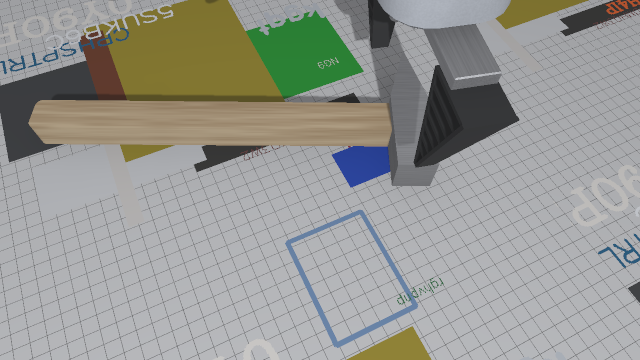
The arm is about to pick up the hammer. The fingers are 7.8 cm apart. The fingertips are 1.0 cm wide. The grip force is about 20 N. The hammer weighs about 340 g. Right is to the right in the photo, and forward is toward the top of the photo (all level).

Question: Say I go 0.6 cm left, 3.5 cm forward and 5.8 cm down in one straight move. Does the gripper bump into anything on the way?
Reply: Yes.
